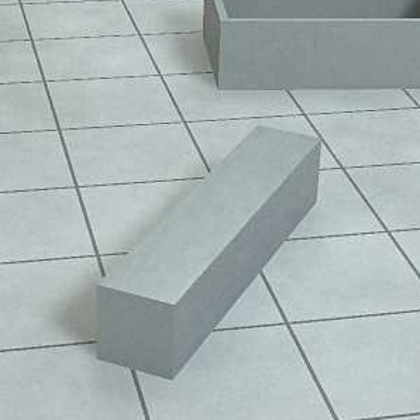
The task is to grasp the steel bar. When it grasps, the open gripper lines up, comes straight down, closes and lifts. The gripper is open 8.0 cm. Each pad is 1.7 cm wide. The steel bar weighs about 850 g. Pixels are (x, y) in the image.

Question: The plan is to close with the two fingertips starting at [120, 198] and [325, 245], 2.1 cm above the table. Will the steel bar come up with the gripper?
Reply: Yes
